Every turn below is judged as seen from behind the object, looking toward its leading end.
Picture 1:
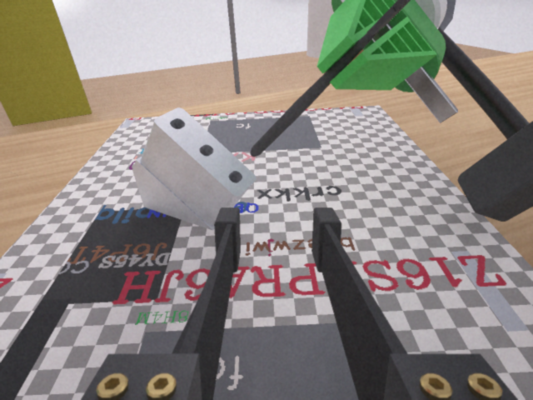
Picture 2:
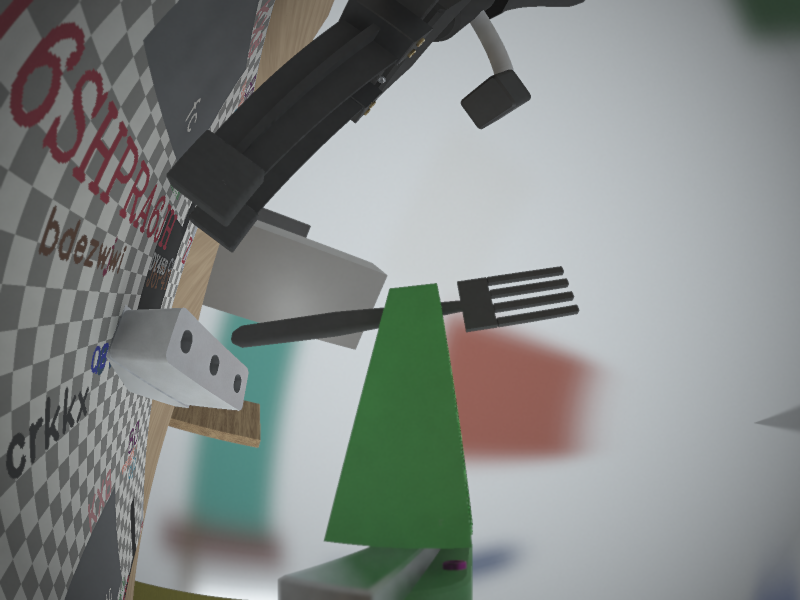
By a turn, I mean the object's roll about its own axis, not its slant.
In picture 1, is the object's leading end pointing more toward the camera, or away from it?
away
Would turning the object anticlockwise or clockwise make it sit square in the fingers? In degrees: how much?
0°
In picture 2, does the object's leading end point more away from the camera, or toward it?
away
